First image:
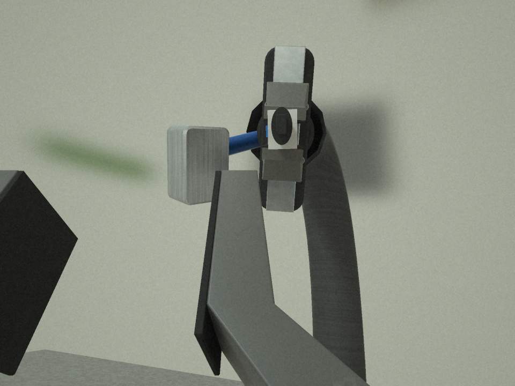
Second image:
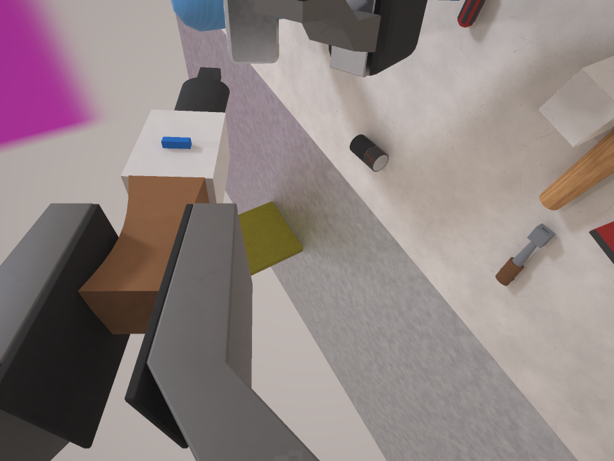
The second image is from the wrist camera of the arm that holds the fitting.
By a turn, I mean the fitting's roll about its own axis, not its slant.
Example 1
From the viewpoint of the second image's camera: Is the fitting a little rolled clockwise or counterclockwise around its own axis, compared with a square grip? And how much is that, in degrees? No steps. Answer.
clockwise, 4 deg
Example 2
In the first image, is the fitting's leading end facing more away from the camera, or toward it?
toward
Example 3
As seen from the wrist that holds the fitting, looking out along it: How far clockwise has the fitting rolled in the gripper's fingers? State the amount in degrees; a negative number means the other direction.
4
